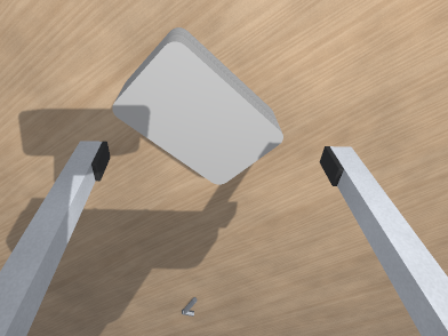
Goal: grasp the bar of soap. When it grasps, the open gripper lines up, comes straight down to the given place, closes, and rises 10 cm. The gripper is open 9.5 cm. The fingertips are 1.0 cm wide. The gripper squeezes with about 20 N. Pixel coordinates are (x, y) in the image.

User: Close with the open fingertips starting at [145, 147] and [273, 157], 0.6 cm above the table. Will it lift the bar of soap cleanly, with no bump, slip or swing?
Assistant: No
